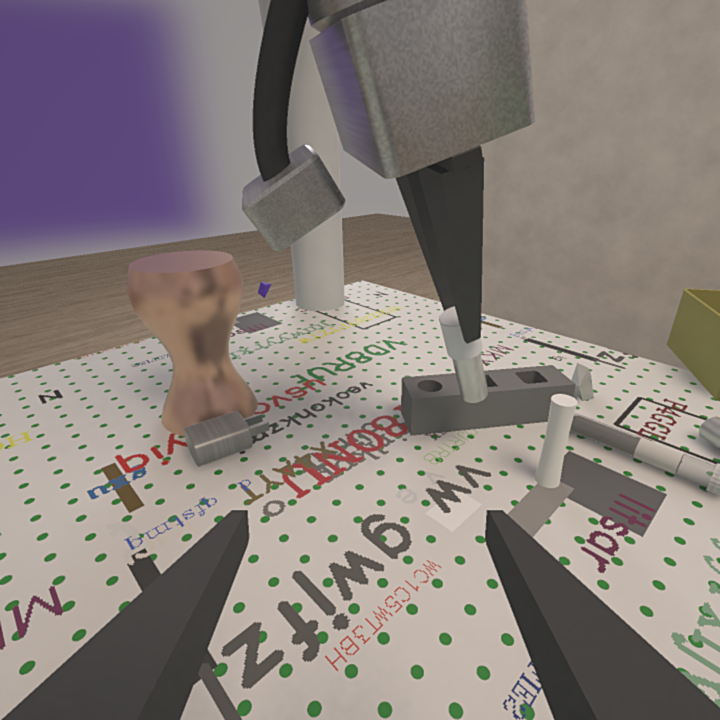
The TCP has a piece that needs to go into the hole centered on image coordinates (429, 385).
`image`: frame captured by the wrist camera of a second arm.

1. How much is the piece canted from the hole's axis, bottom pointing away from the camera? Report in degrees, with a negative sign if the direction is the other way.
14.2
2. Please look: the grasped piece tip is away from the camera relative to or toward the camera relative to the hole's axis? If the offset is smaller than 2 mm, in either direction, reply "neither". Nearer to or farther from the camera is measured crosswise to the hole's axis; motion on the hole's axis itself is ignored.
Toward
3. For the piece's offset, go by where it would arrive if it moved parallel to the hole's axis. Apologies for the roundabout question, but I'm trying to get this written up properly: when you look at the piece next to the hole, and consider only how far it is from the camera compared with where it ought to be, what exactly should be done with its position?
Move it farther from the camera
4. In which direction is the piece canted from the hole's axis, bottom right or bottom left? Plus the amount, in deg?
Right, 14.2°
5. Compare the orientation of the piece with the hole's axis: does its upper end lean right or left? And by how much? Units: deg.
Left, 14.2°
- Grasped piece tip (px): (474, 394)
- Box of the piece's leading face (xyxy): [462, 386, 486, 402]
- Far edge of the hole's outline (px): (430, 379)
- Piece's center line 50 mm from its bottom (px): (460, 331)
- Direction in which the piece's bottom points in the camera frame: [0.30, 0.77, 0.57]
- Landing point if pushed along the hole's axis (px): (473, 407)
